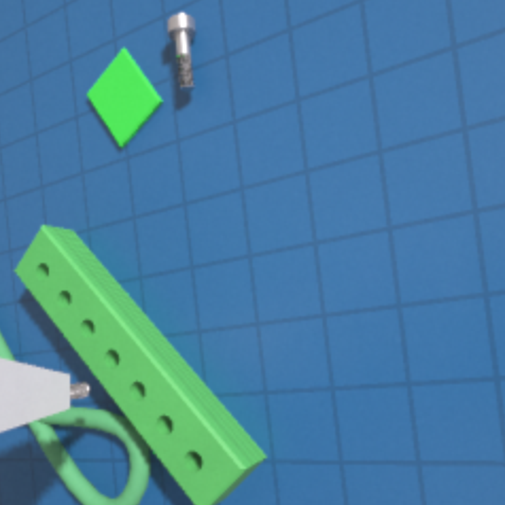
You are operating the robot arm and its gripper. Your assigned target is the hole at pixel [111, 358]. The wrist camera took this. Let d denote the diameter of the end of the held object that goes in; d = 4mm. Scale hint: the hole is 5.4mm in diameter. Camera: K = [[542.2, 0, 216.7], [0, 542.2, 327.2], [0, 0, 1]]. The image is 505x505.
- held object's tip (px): [84, 389]
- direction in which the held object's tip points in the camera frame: [0.54, -0.01, 0.84]
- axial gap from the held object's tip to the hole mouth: 11.0 mm
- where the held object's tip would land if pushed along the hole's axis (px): [112, 384]

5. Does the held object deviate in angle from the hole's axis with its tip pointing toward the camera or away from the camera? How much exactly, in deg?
Unclear from this view: probably between 32 degrees toward and 6 degrees away. I'd look again from closer, or from another side.

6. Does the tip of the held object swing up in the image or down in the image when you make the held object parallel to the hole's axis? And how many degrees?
Hard to tell from this view: somewhere between 6 degrees up and 24 degrees down. I'd look again from closer, or from another side.
